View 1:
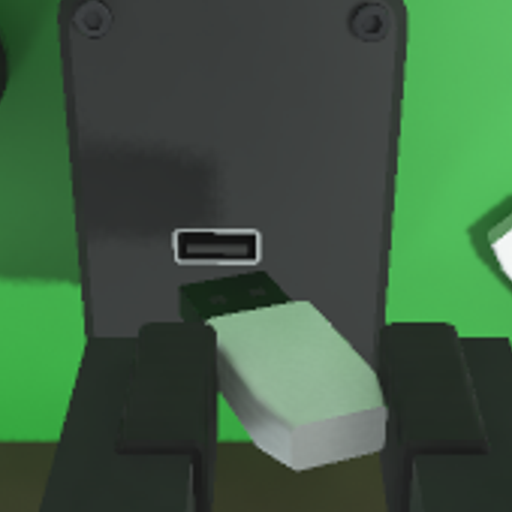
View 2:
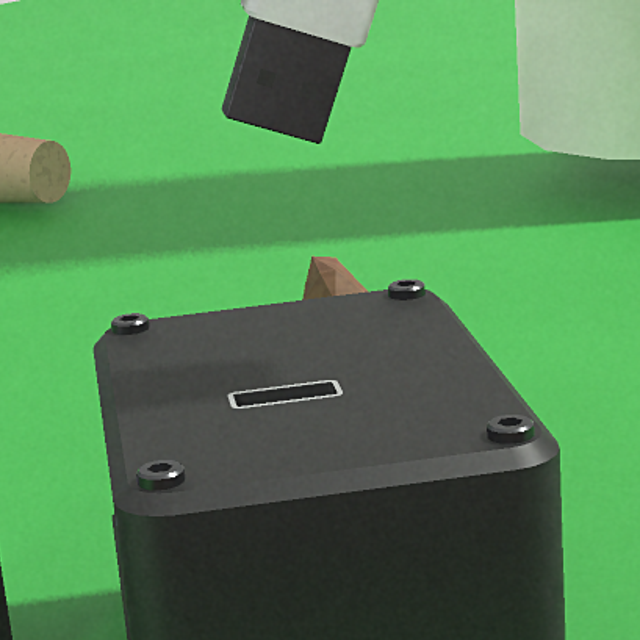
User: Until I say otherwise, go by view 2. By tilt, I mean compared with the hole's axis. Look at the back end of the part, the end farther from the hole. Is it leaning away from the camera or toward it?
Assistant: Away
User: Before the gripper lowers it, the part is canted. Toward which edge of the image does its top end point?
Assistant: Right
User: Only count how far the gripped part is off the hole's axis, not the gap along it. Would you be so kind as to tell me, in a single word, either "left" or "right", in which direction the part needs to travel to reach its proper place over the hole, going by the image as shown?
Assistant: left
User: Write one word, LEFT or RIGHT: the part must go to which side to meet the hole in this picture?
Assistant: LEFT
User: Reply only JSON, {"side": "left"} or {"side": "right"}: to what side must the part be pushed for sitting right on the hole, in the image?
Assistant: {"side": "left"}
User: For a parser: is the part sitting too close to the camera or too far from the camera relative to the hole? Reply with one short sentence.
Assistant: It is too far from the camera.
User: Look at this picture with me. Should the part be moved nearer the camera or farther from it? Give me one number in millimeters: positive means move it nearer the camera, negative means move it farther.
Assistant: +7.8 mm
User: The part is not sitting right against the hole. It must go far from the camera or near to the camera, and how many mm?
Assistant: Near to the camera, by 7.8 mm.
